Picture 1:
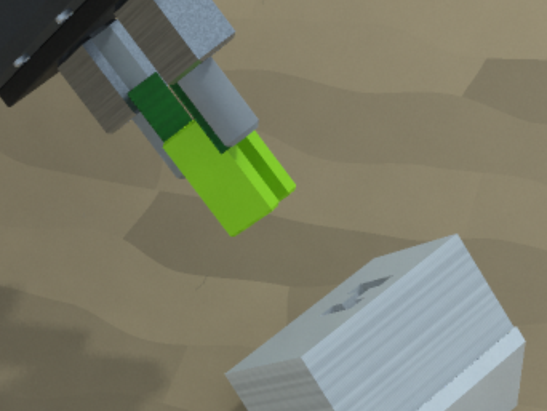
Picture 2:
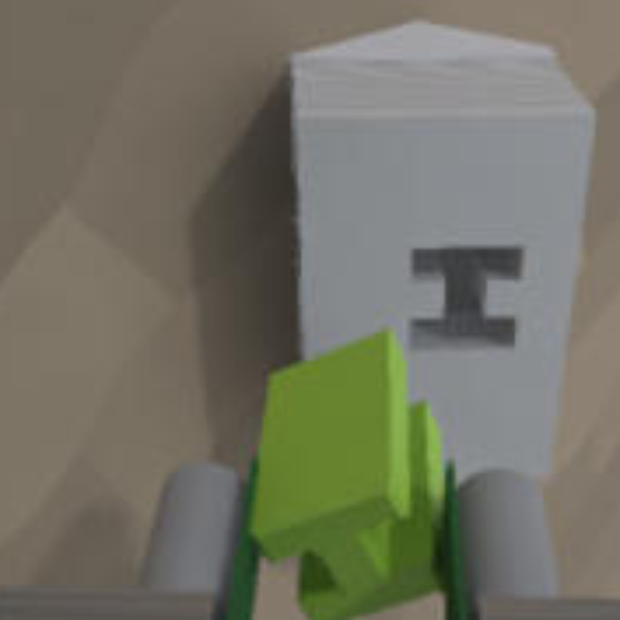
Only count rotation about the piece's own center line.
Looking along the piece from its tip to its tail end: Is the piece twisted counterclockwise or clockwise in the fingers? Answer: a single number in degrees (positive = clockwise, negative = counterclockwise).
+26

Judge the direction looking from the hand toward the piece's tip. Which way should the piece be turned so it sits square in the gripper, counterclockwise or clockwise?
Clockwise

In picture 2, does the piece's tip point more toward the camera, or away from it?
Away
